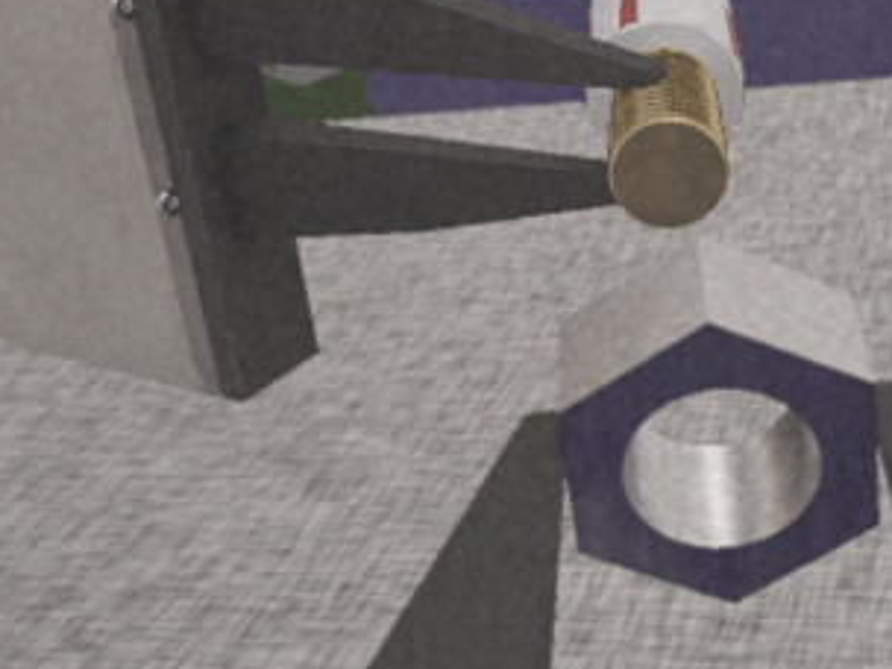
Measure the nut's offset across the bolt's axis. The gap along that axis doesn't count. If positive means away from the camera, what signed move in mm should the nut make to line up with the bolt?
+4 mm

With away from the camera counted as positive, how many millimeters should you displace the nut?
4 mm

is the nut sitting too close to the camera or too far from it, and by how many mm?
too close to the camera, 4 mm

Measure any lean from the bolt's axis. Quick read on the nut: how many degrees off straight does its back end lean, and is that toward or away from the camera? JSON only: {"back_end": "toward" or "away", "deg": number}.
{"back_end": "away", "deg": 8}

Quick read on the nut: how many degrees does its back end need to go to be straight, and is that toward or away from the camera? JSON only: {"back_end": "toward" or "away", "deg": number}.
{"back_end": "toward", "deg": 8}

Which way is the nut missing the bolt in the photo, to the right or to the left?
It's missing it to the right.
